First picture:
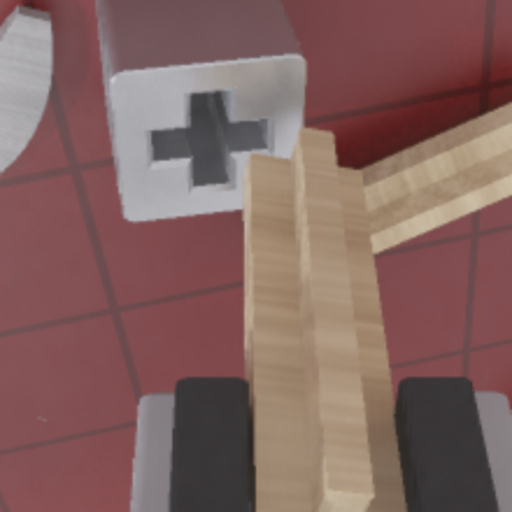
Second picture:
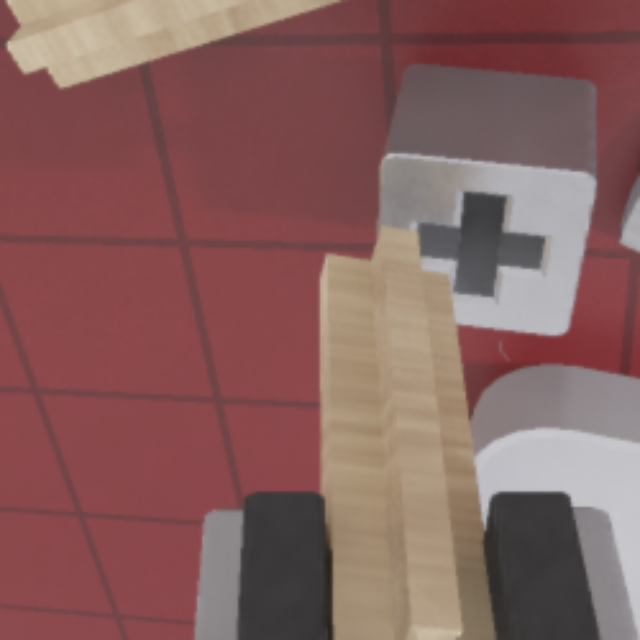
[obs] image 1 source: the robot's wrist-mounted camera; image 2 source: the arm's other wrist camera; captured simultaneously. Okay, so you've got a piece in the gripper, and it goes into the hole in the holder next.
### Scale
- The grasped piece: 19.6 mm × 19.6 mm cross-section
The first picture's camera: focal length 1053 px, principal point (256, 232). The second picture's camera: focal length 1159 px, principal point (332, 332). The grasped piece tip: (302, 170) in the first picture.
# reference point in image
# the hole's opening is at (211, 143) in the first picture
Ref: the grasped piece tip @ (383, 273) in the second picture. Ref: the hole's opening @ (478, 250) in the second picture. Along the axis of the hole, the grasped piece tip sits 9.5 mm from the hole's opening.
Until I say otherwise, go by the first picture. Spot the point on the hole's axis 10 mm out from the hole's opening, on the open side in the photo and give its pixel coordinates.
(220, 179)
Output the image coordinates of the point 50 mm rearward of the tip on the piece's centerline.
(319, 399)
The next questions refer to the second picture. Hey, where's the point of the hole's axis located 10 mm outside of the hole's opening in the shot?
(473, 288)
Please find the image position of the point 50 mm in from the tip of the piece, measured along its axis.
(402, 525)
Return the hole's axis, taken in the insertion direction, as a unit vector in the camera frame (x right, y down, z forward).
[0.17, -0.66, 0.74]
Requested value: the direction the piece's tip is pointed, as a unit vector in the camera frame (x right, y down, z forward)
[-0.01, -0.67, 0.74]
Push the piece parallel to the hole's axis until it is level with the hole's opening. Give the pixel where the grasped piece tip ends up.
(391, 237)
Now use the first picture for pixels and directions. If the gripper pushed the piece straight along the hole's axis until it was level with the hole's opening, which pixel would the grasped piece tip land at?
(290, 137)
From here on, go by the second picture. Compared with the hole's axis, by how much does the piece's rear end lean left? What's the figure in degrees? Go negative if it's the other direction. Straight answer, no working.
-10.4
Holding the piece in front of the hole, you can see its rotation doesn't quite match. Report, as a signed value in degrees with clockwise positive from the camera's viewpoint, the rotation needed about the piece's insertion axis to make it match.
-11.7 degrees
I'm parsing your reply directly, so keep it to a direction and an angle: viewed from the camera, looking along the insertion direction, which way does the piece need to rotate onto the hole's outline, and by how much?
counterclockwise 11.7°
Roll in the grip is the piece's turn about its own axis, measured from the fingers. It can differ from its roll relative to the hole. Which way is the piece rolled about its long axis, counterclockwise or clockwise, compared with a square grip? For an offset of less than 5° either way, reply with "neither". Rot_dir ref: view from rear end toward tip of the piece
clockwise
